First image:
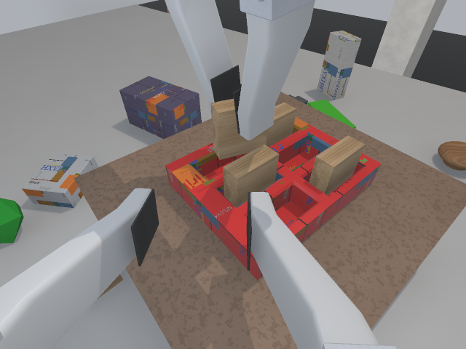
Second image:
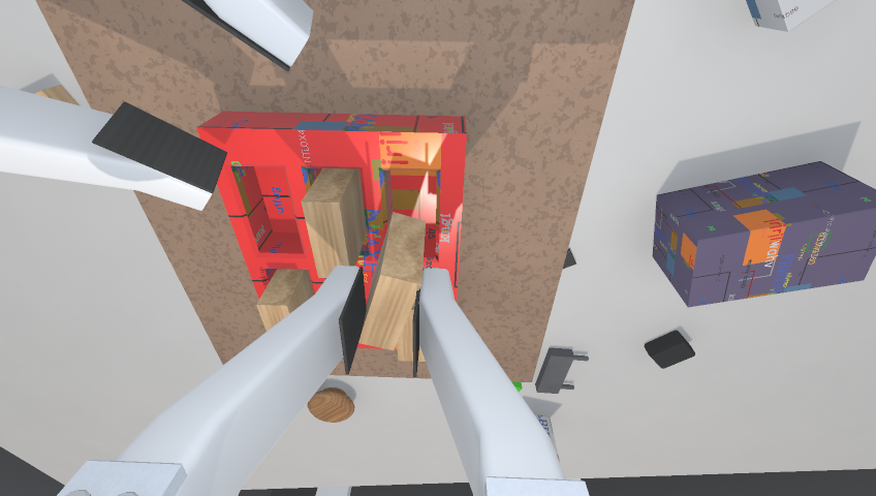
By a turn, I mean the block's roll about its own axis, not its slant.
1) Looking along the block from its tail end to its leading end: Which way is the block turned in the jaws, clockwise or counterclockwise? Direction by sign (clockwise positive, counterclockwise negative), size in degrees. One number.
18

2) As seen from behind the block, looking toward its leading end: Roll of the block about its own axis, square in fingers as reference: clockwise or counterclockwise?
Clockwise
